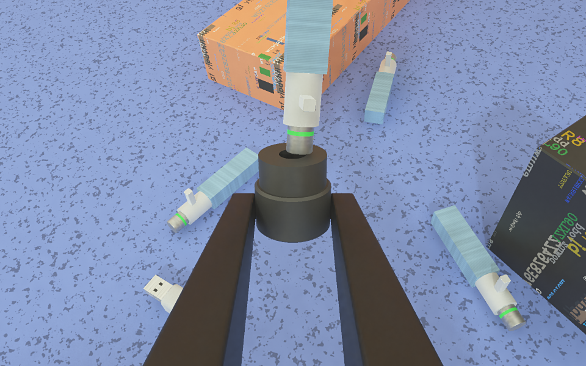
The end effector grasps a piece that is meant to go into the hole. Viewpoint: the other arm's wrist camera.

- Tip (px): (299, 151)
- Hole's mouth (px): (292, 153)
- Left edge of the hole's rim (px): (278, 153)
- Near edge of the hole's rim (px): (292, 158)
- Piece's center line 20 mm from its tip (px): (303, 82)
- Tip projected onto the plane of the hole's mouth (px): (299, 153)

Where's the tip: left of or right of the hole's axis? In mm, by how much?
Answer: 2.0 mm right

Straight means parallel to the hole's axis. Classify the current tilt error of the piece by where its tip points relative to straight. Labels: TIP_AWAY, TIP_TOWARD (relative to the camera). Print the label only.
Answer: TIP_TOWARD

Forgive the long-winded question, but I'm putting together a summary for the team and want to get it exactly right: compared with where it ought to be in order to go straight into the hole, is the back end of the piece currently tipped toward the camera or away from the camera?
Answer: Away
